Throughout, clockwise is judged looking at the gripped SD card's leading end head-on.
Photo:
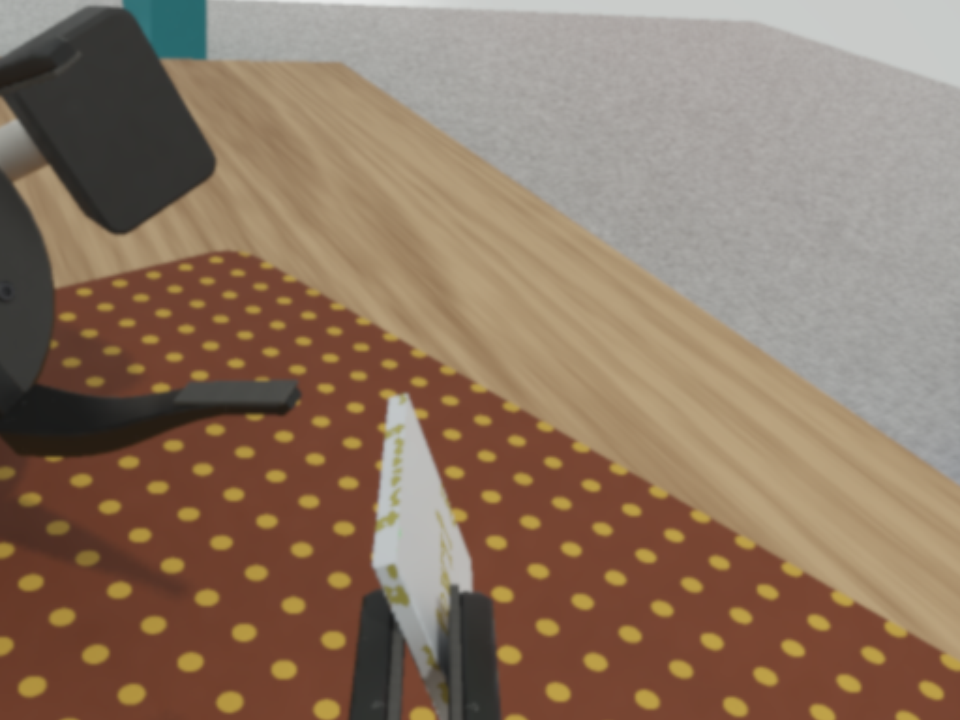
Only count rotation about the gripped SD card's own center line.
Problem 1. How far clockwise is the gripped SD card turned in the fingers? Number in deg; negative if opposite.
19
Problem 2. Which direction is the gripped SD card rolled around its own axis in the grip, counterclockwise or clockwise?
Clockwise
